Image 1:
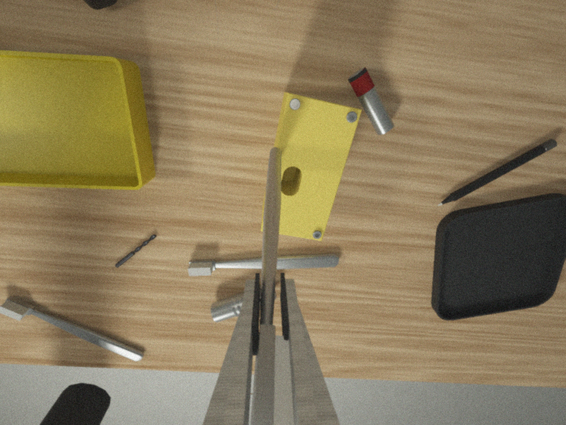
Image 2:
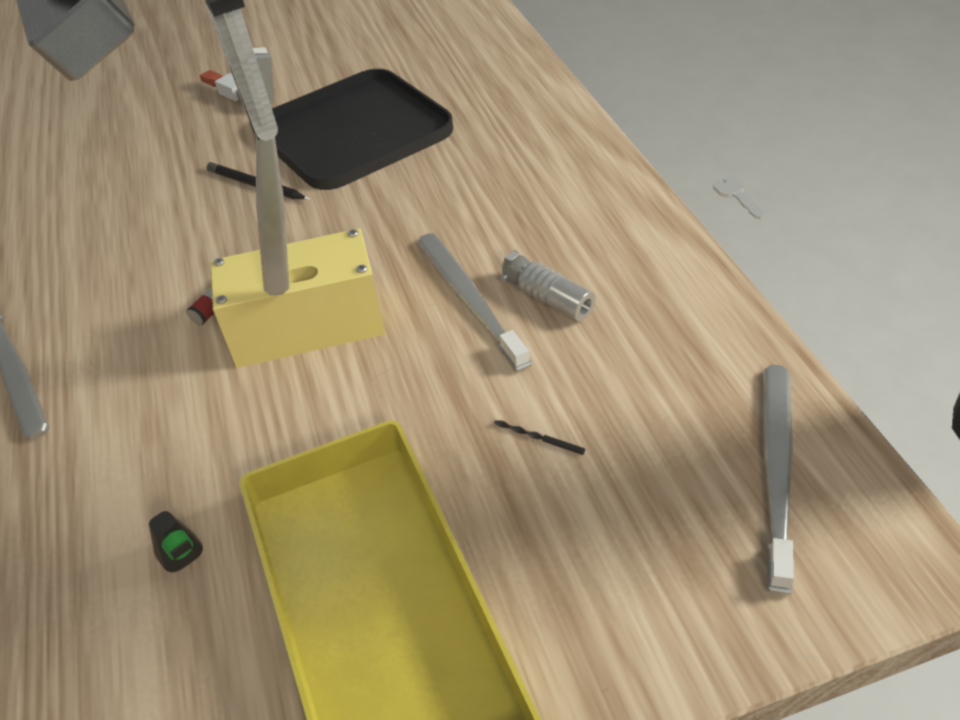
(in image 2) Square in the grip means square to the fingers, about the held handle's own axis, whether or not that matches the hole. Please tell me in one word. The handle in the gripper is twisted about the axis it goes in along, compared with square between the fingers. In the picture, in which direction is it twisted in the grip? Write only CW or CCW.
CW

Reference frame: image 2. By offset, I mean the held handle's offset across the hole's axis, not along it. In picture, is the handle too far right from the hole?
No

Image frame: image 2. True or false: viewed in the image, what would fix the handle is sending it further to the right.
True

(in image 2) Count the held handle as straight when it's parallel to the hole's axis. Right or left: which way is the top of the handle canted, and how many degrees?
Right, 10 degrees

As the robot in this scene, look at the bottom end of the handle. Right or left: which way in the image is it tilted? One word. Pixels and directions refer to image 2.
left

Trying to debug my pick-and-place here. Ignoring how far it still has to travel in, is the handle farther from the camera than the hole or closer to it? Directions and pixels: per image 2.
Closer

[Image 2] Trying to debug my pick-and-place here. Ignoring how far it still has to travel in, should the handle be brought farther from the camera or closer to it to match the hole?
Farther
